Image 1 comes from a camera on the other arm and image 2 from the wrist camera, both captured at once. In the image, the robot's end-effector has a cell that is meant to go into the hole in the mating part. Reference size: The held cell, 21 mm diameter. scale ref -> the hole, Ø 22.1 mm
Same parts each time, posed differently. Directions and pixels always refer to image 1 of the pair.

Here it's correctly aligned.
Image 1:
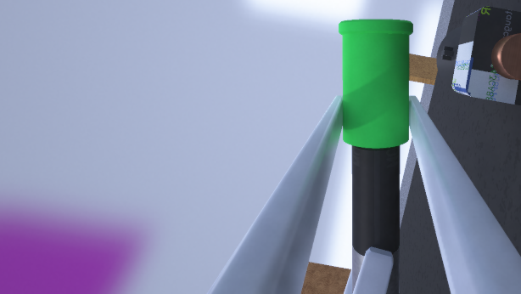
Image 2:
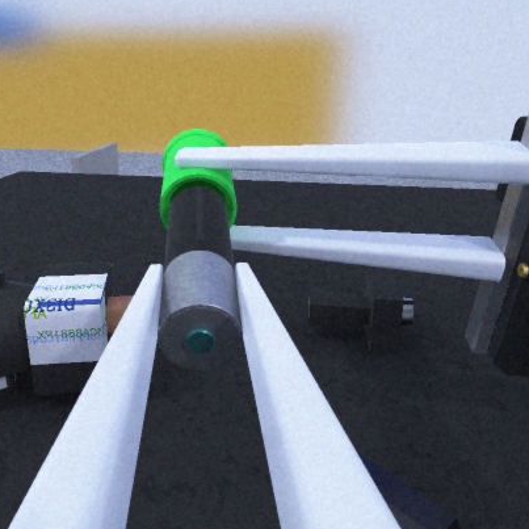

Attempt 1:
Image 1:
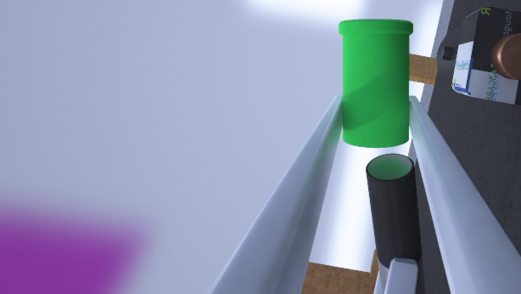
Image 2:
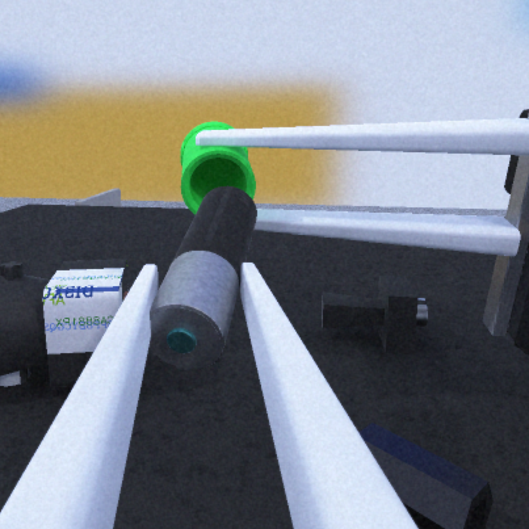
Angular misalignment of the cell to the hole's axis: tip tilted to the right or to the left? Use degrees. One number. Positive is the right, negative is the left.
-5.9

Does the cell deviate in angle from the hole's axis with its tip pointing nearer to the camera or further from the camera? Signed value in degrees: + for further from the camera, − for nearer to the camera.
-13.0

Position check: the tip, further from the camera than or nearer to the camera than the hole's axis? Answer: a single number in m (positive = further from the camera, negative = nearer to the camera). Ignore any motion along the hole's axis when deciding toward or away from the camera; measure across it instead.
-0.0032

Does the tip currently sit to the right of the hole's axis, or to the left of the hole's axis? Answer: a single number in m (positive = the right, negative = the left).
+0.0060
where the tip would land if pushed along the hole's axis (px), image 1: (389, 140)

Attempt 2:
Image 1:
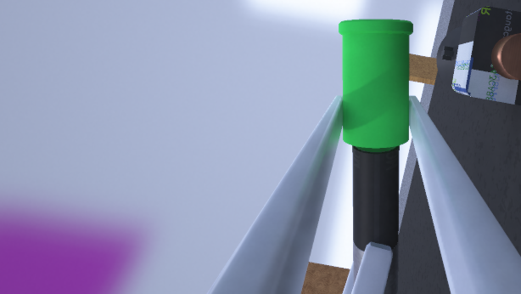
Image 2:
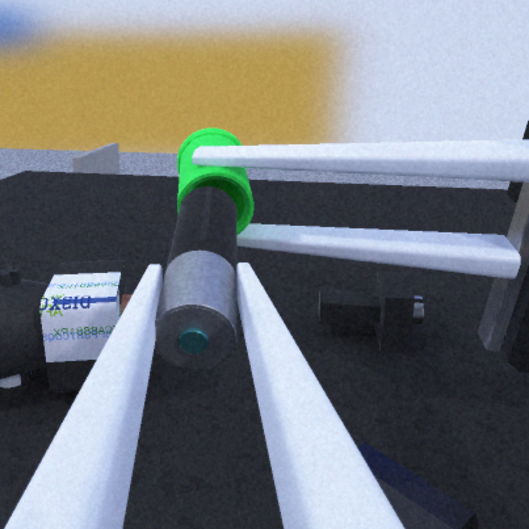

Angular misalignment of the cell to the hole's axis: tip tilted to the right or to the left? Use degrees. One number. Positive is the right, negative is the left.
+0.1

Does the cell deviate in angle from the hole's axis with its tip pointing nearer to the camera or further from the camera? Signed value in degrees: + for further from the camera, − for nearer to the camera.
-4.3

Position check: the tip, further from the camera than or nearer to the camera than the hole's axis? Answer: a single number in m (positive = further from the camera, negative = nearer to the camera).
+0.0028

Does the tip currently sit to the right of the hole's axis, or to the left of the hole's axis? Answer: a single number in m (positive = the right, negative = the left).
0.0000
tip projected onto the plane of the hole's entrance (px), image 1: (375, 136)

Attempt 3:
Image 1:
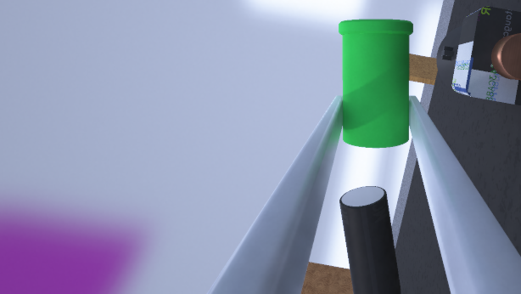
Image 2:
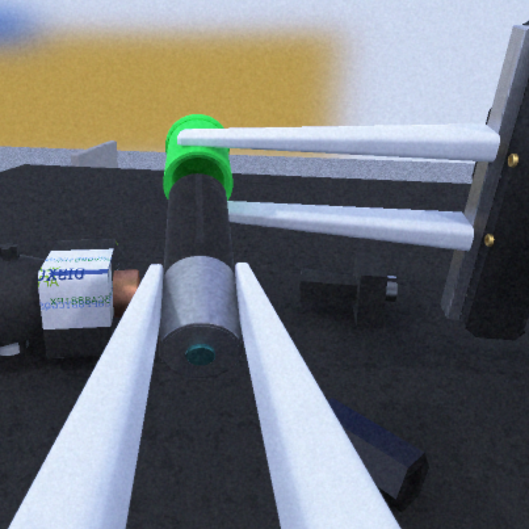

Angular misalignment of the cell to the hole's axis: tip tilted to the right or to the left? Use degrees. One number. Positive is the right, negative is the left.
-8.4

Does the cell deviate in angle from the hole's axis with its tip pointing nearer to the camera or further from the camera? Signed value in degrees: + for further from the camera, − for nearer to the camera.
+0.4

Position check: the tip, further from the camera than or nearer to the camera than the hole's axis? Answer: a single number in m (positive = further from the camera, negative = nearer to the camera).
+0.0004

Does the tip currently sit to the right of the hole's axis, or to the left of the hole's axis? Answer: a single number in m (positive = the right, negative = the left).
-0.0057
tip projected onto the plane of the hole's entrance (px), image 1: (362, 138)

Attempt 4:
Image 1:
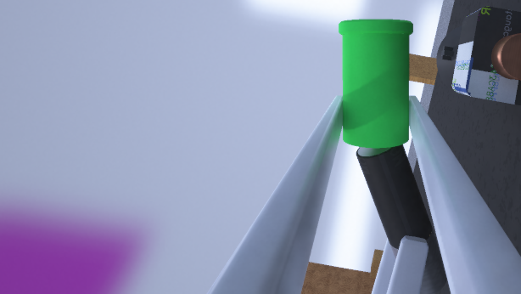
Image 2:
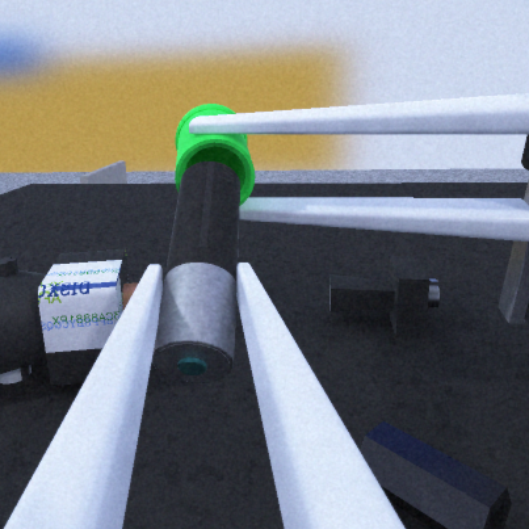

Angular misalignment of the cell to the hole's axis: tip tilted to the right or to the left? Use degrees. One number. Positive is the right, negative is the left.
-19.2

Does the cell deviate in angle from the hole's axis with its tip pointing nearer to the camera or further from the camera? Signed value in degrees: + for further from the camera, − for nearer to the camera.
-6.4

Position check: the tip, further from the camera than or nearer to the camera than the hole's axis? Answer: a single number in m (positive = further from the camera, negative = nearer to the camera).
+0.0017

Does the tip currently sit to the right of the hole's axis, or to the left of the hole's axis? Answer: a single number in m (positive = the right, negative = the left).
+0.0009
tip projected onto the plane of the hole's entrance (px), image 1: (377, 137)
